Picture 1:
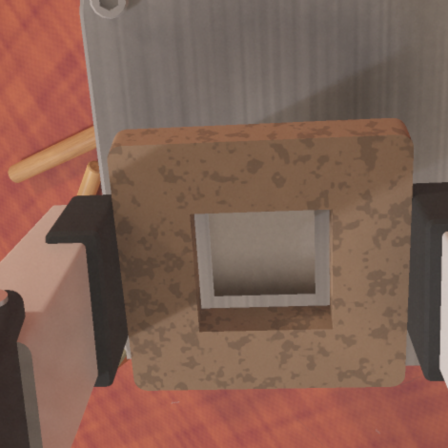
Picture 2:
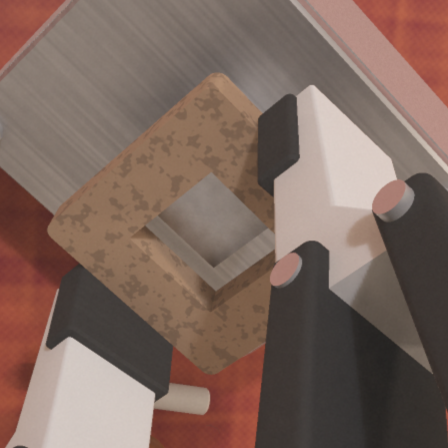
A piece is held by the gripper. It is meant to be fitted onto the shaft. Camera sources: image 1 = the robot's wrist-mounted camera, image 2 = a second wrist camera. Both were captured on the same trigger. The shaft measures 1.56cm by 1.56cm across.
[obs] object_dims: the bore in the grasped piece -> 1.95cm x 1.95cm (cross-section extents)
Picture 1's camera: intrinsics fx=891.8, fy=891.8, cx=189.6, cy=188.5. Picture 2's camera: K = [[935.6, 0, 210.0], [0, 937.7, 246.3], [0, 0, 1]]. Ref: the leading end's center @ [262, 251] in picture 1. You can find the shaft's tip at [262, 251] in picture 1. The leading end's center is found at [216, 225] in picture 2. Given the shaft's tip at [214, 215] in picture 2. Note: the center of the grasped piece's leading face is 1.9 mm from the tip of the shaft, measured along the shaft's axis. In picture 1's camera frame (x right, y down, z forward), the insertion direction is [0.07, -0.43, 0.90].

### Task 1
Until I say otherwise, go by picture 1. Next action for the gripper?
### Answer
It's lined up and straight, so push it straight on.
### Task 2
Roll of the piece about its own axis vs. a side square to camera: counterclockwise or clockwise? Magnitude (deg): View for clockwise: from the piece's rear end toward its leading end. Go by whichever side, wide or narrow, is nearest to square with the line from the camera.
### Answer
1° counterclockwise
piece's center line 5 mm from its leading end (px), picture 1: [263, 268]
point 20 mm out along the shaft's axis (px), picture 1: [263, 326]
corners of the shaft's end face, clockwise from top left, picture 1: [207, 206], [314, 203], [315, 293], [214, 296]
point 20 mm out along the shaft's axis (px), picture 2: [194, 282]
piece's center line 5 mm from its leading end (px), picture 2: [212, 241]
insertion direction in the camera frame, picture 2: [0.16, -0.54, 0.82]
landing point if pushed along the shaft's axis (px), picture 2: [218, 219]
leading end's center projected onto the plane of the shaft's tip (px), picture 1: [262, 244]
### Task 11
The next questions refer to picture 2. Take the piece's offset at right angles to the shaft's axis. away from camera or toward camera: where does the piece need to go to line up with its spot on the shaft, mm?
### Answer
toward camera, 1 mm
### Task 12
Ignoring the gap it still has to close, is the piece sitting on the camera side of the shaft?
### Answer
No
